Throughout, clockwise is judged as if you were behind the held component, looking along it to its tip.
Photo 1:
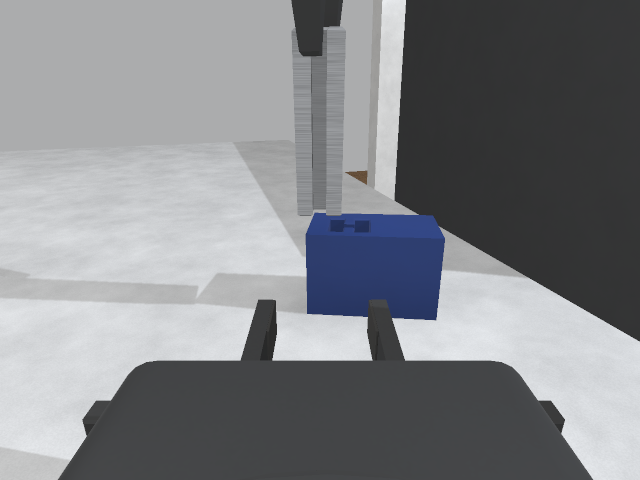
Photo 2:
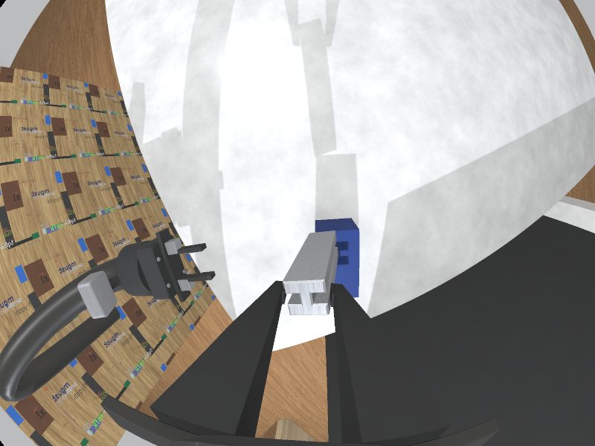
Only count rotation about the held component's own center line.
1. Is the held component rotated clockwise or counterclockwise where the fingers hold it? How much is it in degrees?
11° counterclockwise
